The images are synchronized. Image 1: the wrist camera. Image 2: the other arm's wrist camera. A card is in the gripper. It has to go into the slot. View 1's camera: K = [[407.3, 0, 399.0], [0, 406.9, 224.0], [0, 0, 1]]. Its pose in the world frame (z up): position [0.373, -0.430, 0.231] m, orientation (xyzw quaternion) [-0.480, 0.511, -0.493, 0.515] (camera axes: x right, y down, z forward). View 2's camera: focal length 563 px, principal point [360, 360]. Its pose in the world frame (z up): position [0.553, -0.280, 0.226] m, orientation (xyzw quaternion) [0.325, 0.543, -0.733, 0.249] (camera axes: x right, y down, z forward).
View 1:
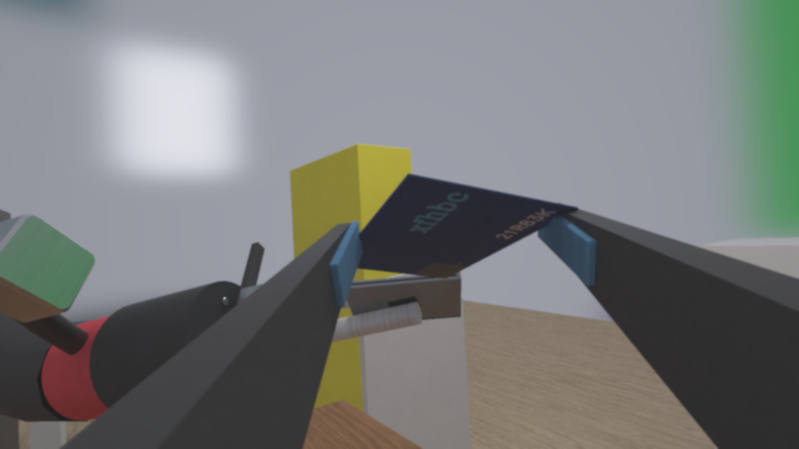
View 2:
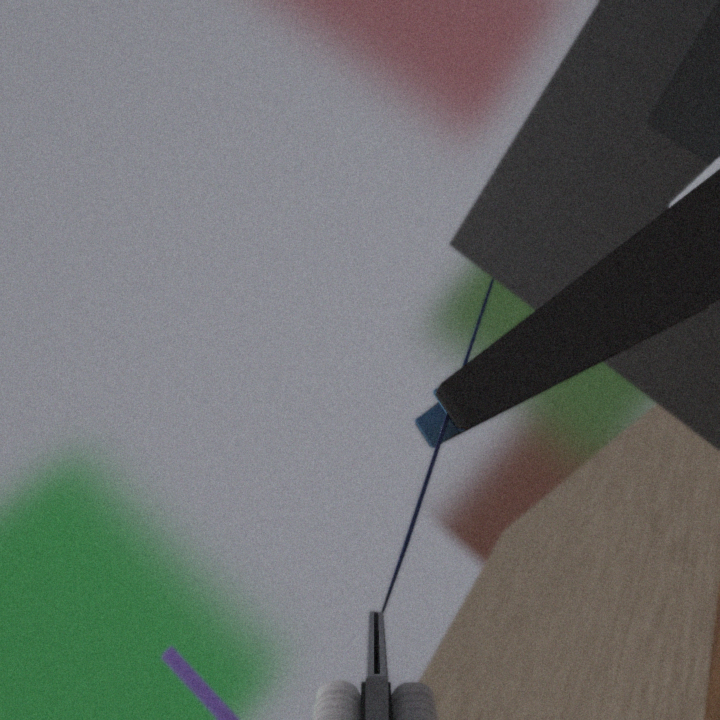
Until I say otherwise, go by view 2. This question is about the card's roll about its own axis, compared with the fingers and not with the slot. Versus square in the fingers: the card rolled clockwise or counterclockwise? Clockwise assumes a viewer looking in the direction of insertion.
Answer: Clockwise

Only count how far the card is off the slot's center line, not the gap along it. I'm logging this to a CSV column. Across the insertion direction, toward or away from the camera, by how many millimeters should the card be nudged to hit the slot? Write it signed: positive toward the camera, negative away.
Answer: -3

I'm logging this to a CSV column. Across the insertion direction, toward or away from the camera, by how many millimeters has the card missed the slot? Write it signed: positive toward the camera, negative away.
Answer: 3

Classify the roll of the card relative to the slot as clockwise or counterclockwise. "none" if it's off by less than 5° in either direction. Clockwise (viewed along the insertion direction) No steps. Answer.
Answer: none

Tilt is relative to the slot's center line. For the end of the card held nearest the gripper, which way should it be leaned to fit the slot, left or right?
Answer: left

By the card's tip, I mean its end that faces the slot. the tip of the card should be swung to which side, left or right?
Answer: right

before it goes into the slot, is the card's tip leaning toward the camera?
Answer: yes

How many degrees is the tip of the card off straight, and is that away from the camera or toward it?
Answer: 28°, toward the camera

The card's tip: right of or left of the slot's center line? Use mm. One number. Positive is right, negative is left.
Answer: 4
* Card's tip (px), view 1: [392, 271]
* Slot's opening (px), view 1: [401, 280]
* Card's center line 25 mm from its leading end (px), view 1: [413, 256]
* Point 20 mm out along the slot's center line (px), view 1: [396, 255]
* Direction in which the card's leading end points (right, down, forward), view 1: [-0.36, 0.35, 0.87]
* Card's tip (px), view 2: [392, 583]
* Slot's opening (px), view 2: [376, 637]
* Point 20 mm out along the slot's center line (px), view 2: [376, 551]
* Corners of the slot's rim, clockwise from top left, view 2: [373, 612], [378, 613], [380, 672], [373, 672]
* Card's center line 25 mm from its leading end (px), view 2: [421, 494]
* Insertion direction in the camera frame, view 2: [-0.01, 0.98, -0.21]
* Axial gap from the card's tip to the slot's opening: 13 mm
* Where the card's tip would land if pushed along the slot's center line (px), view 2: [392, 640]
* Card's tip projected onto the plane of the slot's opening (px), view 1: [395, 287]
